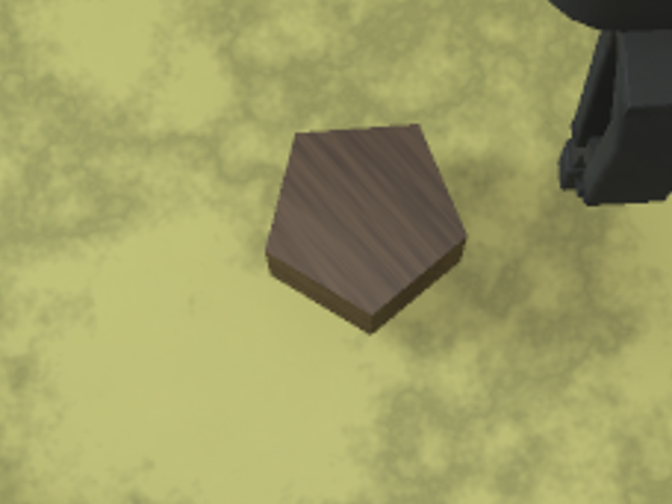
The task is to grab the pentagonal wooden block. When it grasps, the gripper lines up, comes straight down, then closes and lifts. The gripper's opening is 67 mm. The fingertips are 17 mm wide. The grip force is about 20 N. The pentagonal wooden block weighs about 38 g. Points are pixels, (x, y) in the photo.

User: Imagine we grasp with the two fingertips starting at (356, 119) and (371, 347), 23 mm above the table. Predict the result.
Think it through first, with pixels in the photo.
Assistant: Way in: clear.
The fingers overlap it by 6 mm from their tips.
Width at the pads: 53 mm
Once gripped, the pads press on it head-on.
Weight: about 38 g
Center of mass: (363, 224), 2 mm horizontally from the middle of where it's gripped
The pads can hold that.
Answer: It's held firmly, and lifts cleanly.
